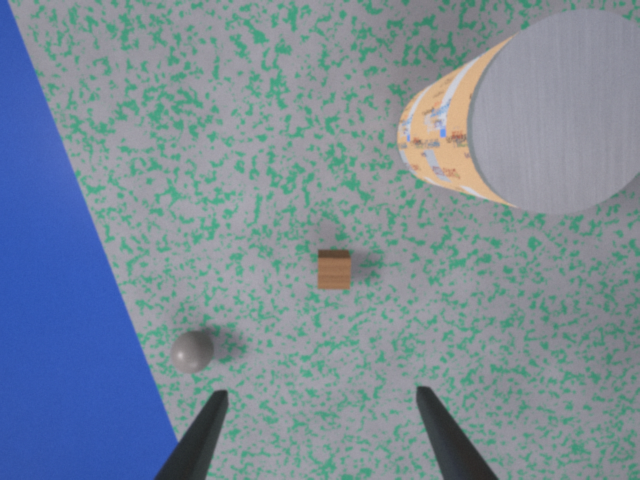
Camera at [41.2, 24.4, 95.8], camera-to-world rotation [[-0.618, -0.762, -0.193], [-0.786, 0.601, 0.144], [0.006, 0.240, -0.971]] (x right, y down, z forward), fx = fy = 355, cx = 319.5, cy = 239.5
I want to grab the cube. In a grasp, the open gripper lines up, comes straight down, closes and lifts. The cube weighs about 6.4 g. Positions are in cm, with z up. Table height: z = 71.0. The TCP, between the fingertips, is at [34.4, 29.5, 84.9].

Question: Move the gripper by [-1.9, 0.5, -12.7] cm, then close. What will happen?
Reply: The fingers miss it, and close on air.

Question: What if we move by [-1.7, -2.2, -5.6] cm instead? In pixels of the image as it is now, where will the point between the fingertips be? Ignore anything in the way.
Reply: [375, 322]

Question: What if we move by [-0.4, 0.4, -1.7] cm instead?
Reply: [319, 381]

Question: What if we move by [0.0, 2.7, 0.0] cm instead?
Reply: [265, 435]

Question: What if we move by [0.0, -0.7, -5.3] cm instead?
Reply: [331, 317]

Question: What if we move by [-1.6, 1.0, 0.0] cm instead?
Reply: [326, 440]

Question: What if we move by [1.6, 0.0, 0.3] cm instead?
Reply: [293, 370]

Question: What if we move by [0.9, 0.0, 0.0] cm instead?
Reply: [307, 379]

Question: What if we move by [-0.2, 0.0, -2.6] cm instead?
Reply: [324, 359]
